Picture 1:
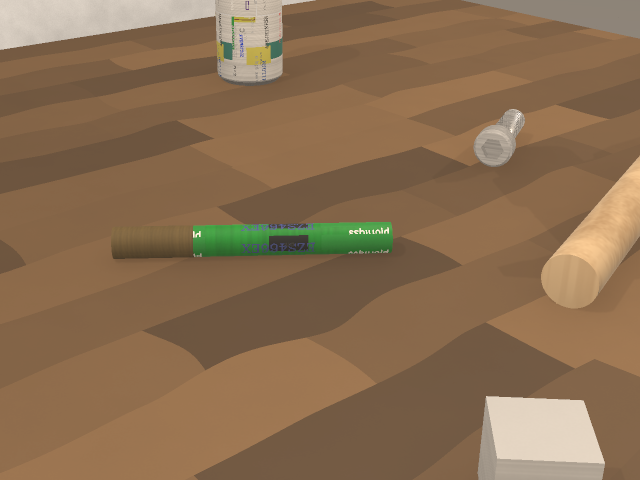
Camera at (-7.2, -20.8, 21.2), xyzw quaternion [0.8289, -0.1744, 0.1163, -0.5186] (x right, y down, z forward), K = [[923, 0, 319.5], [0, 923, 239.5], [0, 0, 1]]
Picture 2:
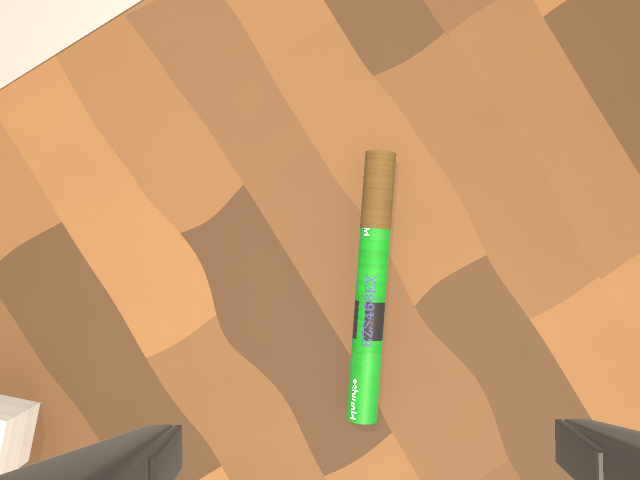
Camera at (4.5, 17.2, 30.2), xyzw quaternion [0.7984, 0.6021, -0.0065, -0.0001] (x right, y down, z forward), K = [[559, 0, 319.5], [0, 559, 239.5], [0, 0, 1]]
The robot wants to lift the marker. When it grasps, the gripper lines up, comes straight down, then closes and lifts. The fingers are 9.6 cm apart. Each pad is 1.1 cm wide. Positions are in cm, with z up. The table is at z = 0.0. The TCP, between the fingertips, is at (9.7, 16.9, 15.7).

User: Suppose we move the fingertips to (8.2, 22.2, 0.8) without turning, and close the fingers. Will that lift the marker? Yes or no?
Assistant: Yes
